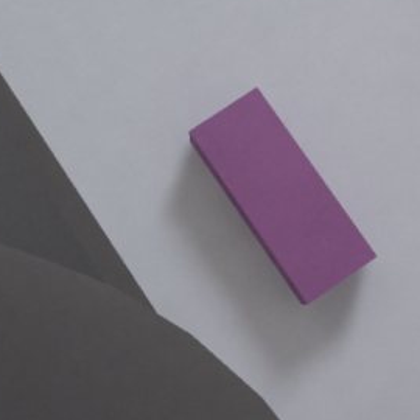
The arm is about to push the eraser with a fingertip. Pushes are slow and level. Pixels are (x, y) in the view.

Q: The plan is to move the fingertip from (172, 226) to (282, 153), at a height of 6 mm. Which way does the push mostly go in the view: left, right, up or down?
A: right

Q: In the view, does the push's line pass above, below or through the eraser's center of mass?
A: Above it

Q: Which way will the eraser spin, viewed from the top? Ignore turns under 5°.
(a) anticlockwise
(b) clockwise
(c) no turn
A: b
